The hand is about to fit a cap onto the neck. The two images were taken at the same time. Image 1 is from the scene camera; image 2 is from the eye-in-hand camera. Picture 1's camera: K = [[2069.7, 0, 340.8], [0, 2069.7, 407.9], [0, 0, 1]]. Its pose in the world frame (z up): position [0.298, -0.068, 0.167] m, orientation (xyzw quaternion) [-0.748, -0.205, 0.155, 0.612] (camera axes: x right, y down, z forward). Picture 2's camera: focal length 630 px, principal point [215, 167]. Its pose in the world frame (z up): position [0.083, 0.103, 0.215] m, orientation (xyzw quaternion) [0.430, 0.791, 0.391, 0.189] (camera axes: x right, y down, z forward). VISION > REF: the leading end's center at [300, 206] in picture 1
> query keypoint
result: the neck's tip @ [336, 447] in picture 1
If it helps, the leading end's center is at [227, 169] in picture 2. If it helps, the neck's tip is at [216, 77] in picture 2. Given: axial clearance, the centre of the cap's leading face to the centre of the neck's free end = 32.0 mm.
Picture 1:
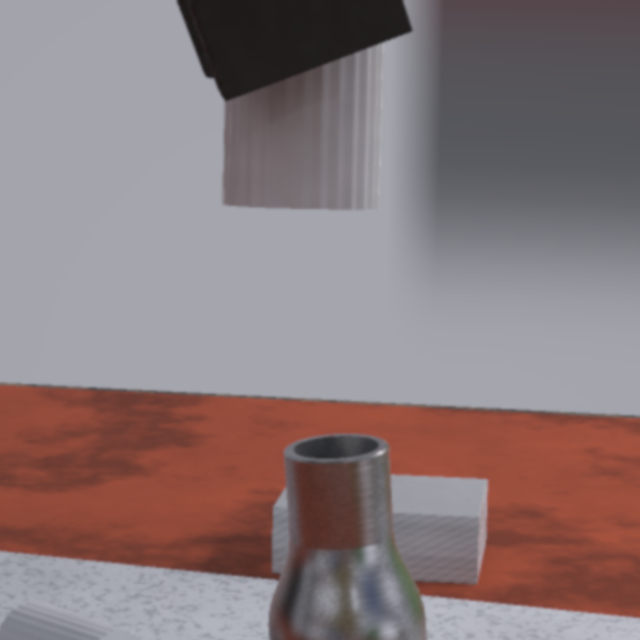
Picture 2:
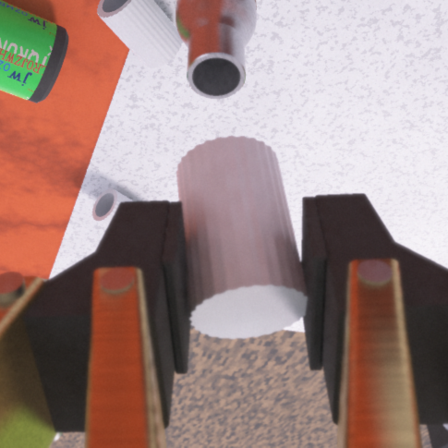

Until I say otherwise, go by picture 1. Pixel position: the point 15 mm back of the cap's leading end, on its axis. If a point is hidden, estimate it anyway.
[303, 89]
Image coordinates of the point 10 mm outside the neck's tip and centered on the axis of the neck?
[331, 373]
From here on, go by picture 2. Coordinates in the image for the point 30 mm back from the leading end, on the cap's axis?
[249, 309]
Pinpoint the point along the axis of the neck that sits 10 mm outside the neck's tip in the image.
[216, 105]
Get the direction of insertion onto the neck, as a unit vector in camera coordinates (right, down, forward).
[0.00, -0.73, 0.68]
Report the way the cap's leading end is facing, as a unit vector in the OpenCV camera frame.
[-0.11, -0.78, 0.61]
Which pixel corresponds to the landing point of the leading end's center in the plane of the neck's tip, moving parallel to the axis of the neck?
[225, 68]
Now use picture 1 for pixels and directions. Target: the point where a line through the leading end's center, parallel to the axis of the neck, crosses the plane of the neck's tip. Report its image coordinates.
[316, 444]
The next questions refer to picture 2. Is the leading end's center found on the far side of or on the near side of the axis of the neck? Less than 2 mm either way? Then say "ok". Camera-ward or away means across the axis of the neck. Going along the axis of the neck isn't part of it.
near side
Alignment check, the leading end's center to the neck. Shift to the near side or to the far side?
far side
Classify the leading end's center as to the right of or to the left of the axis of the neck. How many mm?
right, 2 mm
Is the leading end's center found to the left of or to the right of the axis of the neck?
right
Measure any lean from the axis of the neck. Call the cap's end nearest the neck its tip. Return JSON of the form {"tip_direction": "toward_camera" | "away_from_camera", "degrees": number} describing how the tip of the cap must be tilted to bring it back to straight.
{"tip_direction": "away_from_camera", "degrees": 5}
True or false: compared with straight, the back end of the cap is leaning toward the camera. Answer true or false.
false
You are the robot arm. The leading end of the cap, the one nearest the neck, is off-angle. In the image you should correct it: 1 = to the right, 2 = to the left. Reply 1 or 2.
1
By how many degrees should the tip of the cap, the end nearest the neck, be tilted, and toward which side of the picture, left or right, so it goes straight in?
6° to the right
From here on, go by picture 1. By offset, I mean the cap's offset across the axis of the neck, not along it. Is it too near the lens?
No
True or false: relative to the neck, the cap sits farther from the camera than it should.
True
